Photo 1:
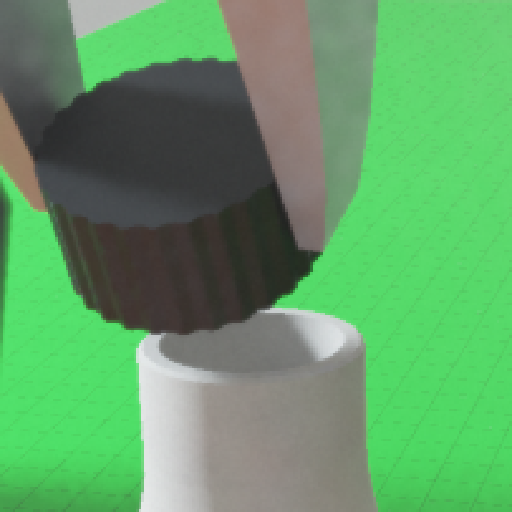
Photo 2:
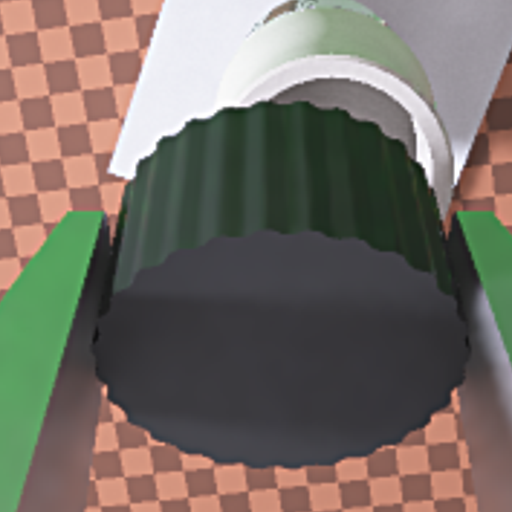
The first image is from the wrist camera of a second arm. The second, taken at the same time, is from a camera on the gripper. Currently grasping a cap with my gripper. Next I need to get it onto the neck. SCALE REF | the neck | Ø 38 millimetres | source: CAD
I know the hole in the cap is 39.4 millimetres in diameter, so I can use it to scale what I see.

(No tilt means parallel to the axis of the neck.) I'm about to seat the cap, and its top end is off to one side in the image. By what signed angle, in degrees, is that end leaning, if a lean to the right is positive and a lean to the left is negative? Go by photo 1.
-8.7°

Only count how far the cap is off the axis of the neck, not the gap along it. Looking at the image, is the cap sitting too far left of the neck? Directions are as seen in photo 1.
Yes

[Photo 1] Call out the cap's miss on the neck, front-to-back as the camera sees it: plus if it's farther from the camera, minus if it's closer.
+1.0 mm

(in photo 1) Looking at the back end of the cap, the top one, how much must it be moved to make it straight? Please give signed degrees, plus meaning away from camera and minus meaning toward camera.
+24.1°

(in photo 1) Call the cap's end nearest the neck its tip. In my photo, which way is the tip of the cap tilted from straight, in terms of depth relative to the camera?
Away from the camera

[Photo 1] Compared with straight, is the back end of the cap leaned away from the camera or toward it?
Toward the camera
